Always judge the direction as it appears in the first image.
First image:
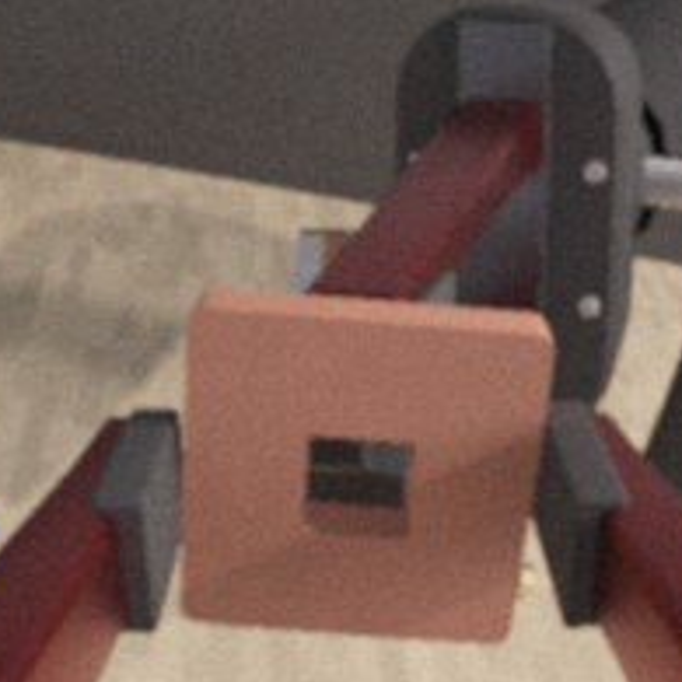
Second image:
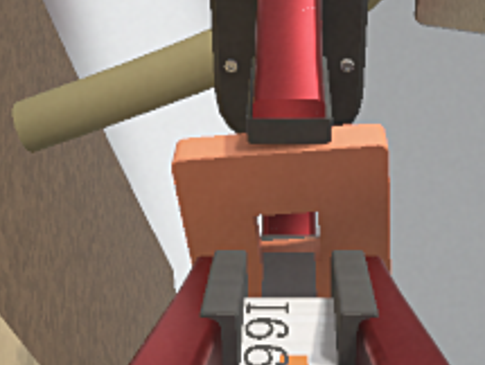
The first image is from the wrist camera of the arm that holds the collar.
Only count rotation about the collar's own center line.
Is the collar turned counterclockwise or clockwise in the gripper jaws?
clockwise
